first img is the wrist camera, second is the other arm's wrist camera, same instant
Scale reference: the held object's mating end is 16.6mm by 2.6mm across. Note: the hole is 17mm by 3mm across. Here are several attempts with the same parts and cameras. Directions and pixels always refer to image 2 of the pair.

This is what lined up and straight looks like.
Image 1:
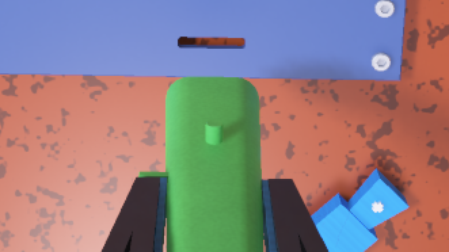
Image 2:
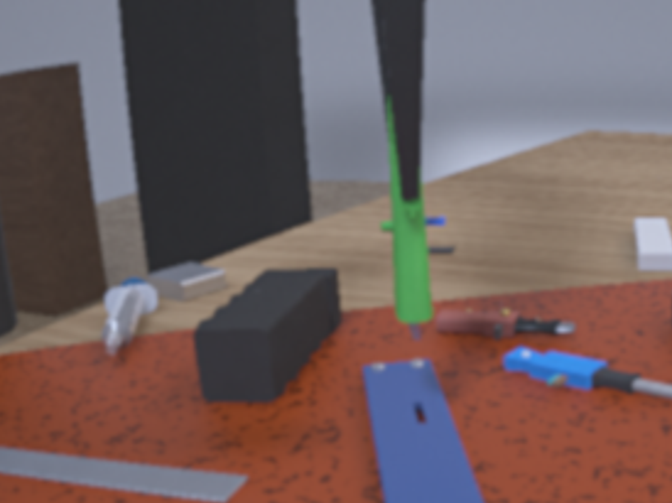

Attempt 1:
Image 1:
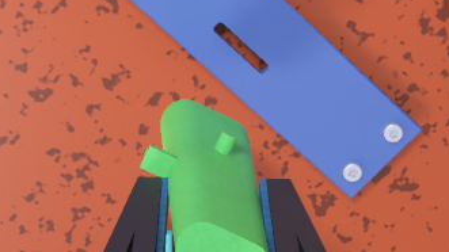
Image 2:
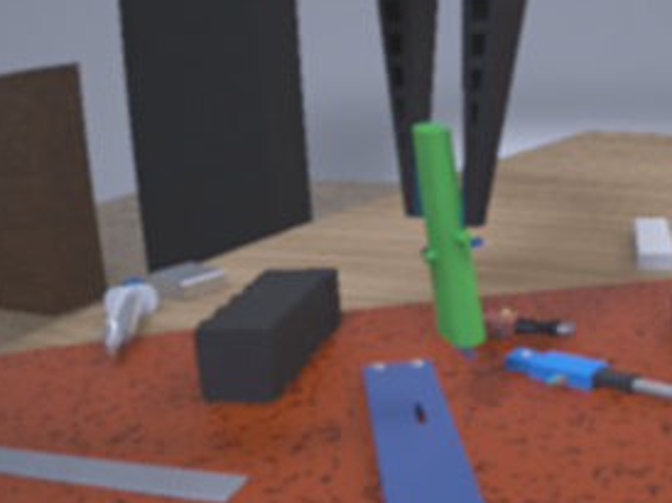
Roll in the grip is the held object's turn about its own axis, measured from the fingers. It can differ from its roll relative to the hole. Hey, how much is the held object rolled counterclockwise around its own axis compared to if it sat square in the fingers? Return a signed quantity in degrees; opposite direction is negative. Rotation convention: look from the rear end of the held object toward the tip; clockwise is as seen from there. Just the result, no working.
-25
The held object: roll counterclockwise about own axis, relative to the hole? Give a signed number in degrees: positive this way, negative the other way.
17
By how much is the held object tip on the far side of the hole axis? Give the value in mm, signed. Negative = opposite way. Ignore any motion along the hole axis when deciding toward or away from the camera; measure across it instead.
2.6
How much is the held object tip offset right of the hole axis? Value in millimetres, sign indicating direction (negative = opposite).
14.8
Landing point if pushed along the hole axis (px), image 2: (465, 406)
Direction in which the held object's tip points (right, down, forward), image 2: [0.13, 0.86, 0.50]

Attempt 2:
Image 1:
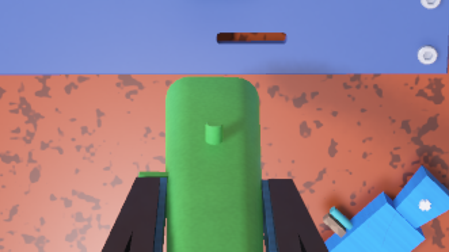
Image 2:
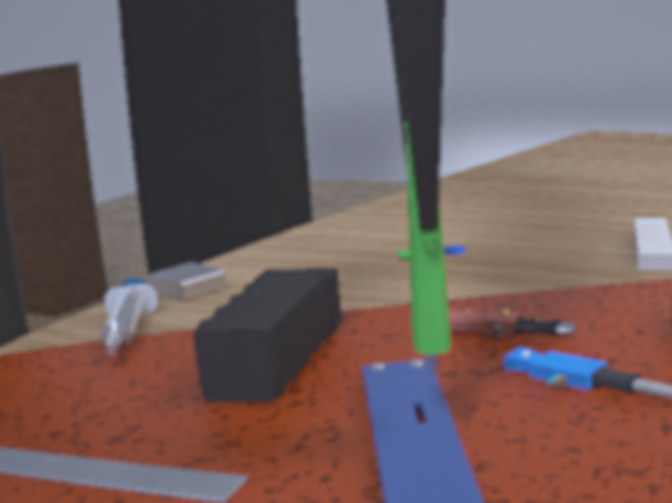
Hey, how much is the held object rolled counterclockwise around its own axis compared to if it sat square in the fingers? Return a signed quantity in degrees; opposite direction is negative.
0
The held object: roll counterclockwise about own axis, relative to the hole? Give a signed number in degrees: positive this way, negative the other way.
-1
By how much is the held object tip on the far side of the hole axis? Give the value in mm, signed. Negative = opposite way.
-9.2
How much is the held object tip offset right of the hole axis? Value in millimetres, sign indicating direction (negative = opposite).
4.8
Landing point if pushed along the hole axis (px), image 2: (435, 423)
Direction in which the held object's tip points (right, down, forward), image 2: [0.04, 0.92, 0.39]

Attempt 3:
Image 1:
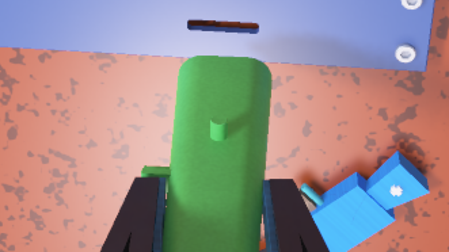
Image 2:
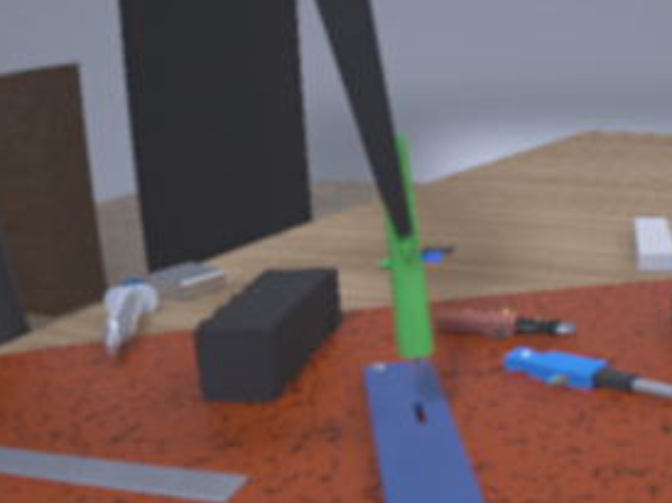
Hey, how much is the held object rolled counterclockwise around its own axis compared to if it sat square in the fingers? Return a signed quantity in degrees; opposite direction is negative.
0
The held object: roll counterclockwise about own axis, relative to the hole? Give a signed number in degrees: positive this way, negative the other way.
0
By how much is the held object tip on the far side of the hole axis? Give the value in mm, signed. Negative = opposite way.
1.9
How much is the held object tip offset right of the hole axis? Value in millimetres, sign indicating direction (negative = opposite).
-0.1
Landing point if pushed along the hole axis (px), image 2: (419, 410)
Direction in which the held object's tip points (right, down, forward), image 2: [0.09, 0.92, 0.37]

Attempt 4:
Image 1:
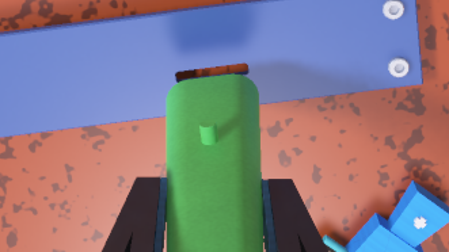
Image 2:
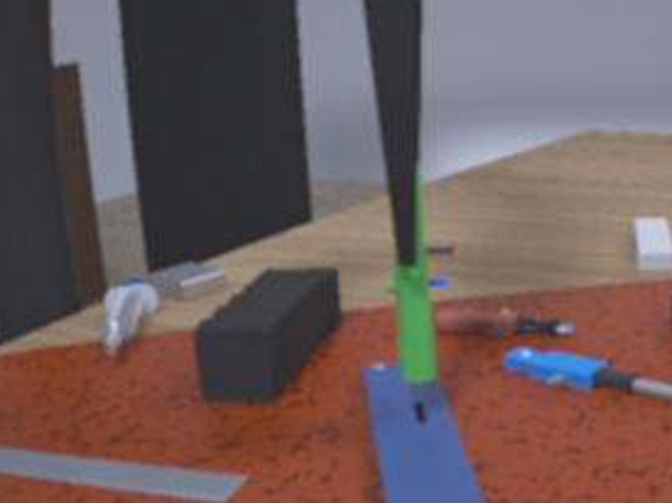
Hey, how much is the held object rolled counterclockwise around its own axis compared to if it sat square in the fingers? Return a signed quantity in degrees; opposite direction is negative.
9
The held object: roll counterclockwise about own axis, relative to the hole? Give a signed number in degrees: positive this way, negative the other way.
0
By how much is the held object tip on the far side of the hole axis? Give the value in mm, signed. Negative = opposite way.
0.0
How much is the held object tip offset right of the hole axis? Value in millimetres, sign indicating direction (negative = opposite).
0.0
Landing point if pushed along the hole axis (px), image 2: (419, 412)
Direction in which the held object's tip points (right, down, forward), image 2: [0.04, 0.92, 0.39]
